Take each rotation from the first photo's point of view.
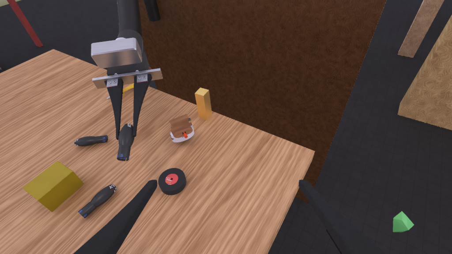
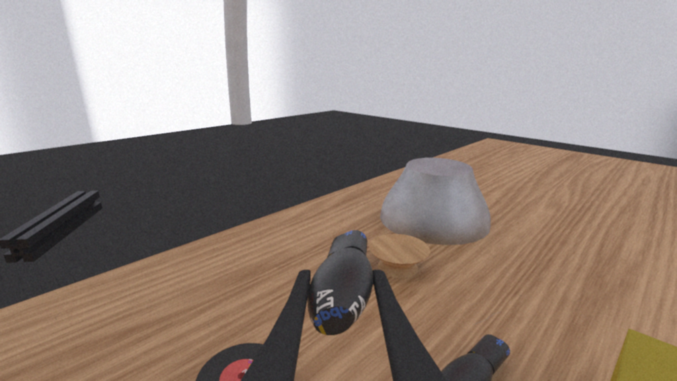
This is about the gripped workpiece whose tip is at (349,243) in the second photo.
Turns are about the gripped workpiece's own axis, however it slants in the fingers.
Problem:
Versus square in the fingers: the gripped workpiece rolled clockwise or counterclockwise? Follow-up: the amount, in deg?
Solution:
clockwise, 24 degrees

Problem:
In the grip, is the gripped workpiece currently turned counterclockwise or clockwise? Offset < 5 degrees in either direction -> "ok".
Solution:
clockwise

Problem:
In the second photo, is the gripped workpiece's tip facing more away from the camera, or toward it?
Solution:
away

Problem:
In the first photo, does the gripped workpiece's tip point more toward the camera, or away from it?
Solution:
toward
